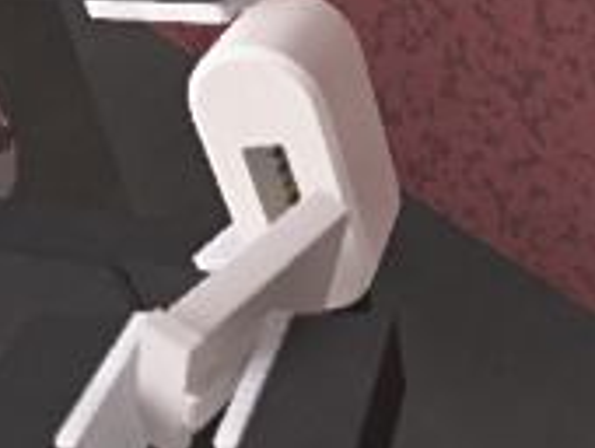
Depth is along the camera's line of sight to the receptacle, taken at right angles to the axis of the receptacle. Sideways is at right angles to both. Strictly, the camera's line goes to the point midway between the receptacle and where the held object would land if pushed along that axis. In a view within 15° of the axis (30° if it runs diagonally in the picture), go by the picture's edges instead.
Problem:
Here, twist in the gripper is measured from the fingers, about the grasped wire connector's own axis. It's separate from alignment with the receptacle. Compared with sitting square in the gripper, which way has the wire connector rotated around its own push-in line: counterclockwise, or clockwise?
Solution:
It has rotated clockwise, by 23 degrees.
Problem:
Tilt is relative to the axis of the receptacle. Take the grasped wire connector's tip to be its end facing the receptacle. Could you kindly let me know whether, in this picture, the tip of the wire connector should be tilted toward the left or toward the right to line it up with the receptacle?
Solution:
The tip should be tilted toward the left.
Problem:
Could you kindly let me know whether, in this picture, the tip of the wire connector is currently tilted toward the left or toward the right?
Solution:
The tip is tilted toward the right.
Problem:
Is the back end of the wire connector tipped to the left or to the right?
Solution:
left
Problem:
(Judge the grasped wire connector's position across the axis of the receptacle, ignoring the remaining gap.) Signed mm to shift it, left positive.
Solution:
5.2 mm
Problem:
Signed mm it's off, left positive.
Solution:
-5.2 mm
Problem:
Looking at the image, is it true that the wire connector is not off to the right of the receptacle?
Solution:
No
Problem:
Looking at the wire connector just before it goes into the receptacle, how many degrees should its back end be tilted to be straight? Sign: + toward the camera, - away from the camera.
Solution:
+13°
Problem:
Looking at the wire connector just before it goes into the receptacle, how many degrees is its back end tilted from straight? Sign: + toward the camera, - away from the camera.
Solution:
-13°
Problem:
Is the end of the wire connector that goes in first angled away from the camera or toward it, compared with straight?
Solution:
toward
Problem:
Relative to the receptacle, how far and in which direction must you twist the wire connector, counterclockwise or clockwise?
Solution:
Twist it 30° counterclockwise.
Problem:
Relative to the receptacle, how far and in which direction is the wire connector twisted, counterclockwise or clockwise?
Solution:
It's twisted 30° clockwise.
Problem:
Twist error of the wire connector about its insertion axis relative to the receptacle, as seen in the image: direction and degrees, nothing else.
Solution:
clockwise 30°
